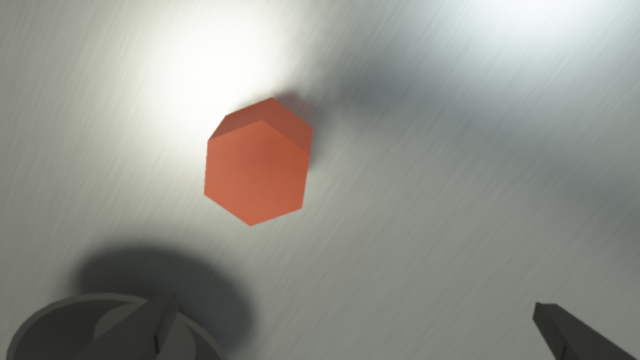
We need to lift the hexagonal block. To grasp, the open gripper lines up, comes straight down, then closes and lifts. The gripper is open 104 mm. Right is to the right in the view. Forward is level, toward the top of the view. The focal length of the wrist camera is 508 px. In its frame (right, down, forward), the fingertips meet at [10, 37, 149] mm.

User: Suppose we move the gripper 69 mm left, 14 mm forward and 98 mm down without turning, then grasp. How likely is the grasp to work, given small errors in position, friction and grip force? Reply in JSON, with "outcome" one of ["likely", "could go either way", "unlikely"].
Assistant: {"outcome": "could go either way"}

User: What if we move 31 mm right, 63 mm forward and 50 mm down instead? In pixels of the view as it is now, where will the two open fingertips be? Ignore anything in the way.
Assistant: [291, 57] and [602, 63]

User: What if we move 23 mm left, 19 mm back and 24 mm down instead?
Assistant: [137, 303] and [432, 310]

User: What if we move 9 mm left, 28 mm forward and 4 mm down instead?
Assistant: [140, 210] and [513, 219]
